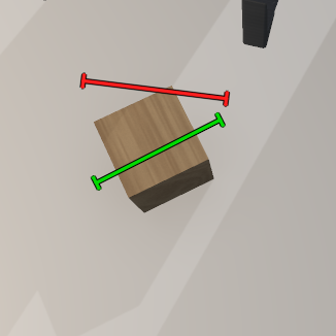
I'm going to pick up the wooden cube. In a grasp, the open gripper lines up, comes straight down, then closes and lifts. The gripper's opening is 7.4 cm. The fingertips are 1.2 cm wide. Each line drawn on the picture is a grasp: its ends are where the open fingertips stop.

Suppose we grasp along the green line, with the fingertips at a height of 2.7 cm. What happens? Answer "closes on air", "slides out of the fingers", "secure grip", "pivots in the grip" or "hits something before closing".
secure grip
